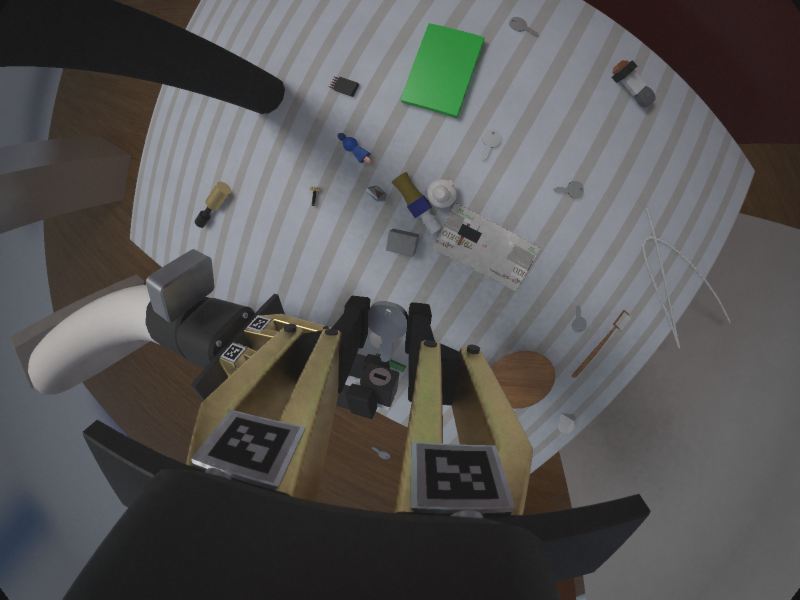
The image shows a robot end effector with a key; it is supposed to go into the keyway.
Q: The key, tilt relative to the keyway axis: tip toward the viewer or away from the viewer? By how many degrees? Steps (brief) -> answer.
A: If it were straight, the key would be seen about 39° from end-on
It's seen about 44° from end-on
Its back end leans 44 - 39 = 5° away from the viewer, so its tip points toward the viewer
So: Toward, 5°

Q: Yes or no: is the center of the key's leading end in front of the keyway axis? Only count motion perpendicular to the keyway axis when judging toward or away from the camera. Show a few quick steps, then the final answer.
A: Tip at [384, 360], keyway at [380, 376]
Gap along the axis ≈ 20.8 mm
Pushed straight in, it lands at [382, 381]
Its miss has a component of 4.8 px toward the viewer
Scale that way ≈ 1.34 px/mm
Offset = 4.8 / 1.34 = 3.6 mm
So: Yes

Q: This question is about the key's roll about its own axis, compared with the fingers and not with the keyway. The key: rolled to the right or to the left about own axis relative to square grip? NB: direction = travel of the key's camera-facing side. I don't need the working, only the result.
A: Left

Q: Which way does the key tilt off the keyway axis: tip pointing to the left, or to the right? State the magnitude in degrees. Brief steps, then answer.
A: Tip at [384, 360]
30 mm back along its center line: [387, 317]
If it were straight, that would be at [387, 321]
The difference has a component of 0.5 px to the right
At about 2.06 px/mm, that's 0.5 / 2.06 = 0.2 mm
Its back end leans asin(0.2 / 30) = 0° that way
So: 0°

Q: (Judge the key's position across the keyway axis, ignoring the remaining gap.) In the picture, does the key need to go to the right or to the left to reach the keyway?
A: It needs to go to the left.

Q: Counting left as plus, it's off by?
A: -1.9 mm

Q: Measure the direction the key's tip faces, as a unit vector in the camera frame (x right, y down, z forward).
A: [-0.09, 0.82, 0.56]

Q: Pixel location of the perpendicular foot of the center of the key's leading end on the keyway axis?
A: [381, 355]
